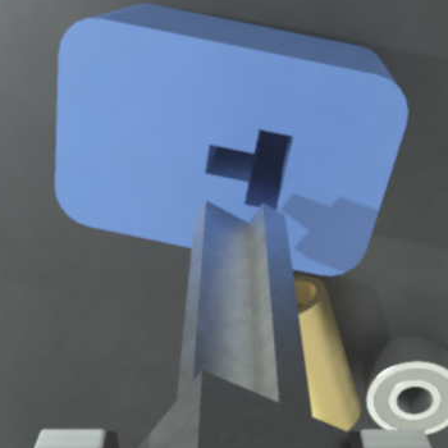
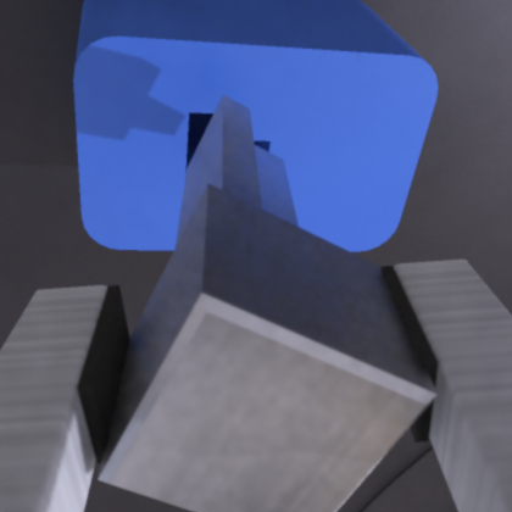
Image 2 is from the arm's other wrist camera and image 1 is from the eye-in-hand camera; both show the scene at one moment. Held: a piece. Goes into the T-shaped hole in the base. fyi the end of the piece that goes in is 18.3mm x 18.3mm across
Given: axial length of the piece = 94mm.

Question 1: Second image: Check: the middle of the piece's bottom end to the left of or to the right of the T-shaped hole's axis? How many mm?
3.2 mm right
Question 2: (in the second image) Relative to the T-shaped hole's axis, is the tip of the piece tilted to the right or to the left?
Right
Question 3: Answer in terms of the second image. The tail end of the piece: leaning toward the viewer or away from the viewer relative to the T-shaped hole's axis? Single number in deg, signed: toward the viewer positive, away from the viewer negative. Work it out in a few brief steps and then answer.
If it were straight, the piece would be seen about 27° from end-on
It's seen about 18° from end-on
Its tail end leans 27 - 18 = 9° toward the viewer, so its tip points away from the viewer
So: 9
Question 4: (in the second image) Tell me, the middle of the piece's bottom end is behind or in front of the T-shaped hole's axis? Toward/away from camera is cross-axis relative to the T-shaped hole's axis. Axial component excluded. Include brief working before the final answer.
The second image: tip at (241, 151), T-shaped hole at (228, 154)
The first image: tip at (232, 225), T-shaped hole at (245, 167)
Let g be the gap along the axis, d the offset away from the second image's camera, and s the offset to the right in the second image
s ≈ 3.2 mm
In the second image it looks 0.2 mm out along the axis: 0.45 g + 0.89 d - 0.02 s = 0.2
In the first image it looks 14.4 mm out along the axis: 0.32 g - 0.84 d + 0.44 s = 14.4
Solving: g = 17.8 mm, d = -8.7 mm
So: In front
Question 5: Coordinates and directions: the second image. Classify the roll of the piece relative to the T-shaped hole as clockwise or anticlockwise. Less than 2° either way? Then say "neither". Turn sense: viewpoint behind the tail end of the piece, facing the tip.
Clockwise
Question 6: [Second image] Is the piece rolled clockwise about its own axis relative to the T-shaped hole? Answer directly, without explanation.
Yes
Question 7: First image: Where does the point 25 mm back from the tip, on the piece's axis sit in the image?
(232, 288)
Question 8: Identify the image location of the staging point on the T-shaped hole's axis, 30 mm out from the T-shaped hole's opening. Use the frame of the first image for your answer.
(232, 209)
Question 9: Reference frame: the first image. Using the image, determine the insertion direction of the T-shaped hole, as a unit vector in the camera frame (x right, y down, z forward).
[0.11, -0.47, 0.87]
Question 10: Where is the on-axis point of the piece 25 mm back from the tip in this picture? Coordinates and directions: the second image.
(244, 193)
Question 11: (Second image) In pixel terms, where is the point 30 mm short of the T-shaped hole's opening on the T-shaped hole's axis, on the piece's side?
(246, 216)
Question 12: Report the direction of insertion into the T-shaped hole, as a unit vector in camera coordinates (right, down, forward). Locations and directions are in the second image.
[-0.15, -0.65, 0.75]
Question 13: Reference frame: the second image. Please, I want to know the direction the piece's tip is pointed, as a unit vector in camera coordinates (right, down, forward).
[-0.02, -0.55, 0.84]
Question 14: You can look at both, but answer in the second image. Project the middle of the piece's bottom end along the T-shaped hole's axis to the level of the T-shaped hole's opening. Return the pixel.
(230, 119)
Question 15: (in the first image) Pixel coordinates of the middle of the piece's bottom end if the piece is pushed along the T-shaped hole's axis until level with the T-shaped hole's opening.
(240, 199)
